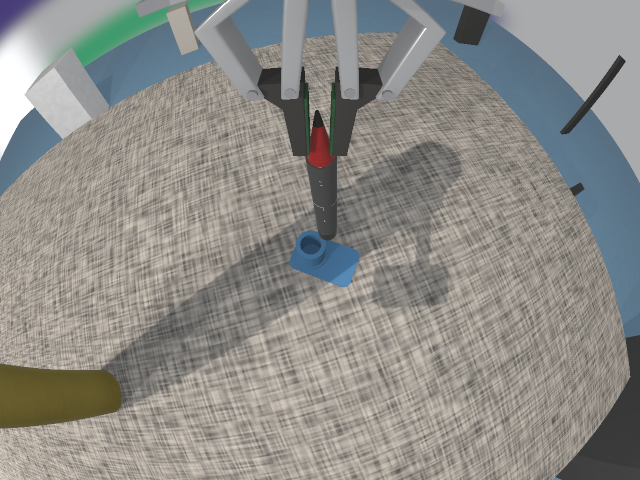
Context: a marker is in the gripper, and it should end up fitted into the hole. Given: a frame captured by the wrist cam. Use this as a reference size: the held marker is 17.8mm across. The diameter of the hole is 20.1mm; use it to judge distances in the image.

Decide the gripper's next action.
Tilt the marker's tail end 3 degrees to the right, pivoting on its bottom. Move the marker 16.3 mm to the left and 11.3 mm nearer to the camera. Then guide it straight in.
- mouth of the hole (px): (310, 244)
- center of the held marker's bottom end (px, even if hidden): (327, 232)
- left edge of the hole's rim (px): (300, 244)
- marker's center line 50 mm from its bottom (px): (325, 208)
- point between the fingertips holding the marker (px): (320, 146)
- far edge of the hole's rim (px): (310, 234)
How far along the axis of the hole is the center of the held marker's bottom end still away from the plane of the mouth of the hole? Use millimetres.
Unclear from this far: roughly 0 to 14 mm. A closer look would settle it.
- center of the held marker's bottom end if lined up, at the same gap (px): (310, 243)
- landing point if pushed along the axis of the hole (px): (327, 233)
